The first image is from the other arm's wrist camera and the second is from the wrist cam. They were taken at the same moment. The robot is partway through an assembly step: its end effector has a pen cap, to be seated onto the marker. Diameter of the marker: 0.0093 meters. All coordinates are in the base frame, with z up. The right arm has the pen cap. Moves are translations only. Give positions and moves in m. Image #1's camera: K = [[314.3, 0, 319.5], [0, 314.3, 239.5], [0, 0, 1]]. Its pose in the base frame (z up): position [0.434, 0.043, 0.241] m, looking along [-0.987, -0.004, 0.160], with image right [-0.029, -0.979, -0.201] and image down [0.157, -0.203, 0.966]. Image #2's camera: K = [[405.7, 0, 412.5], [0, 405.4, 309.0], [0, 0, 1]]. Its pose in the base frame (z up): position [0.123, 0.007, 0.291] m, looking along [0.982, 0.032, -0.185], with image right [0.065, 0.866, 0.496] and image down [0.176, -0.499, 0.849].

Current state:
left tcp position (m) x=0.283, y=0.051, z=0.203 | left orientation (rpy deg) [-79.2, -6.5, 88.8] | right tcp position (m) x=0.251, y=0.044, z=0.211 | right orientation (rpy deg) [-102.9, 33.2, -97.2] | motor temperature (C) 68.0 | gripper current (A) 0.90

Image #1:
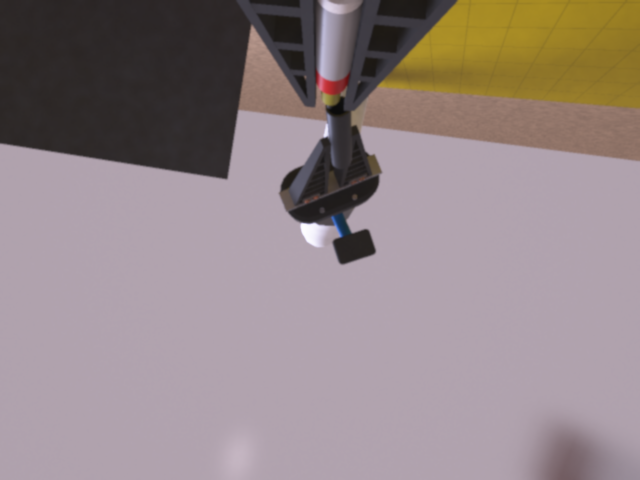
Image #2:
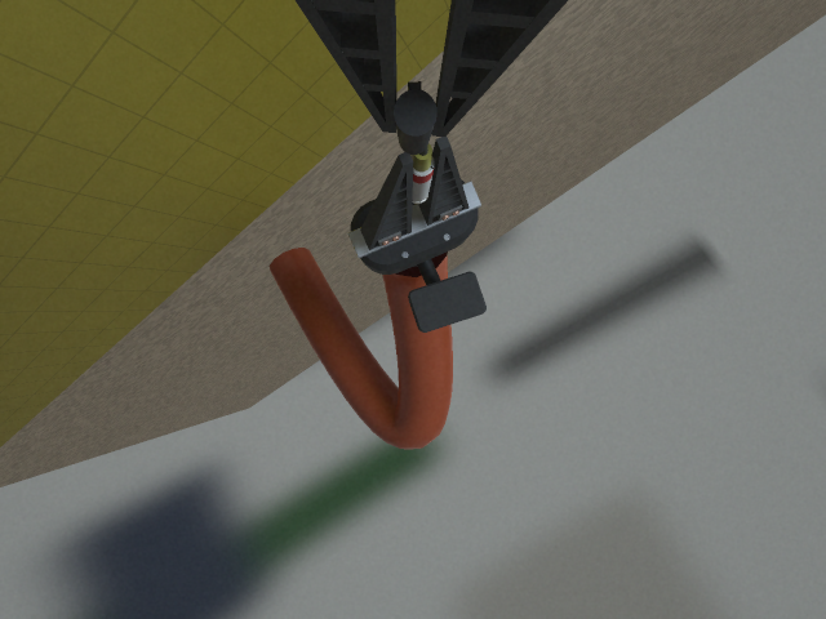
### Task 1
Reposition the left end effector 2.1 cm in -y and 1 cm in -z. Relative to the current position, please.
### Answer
x=0.000, y=-0.021, z=-0.010
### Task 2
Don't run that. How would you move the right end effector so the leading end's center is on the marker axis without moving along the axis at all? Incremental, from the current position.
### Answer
x=0.000, y=0.004, z=0.002
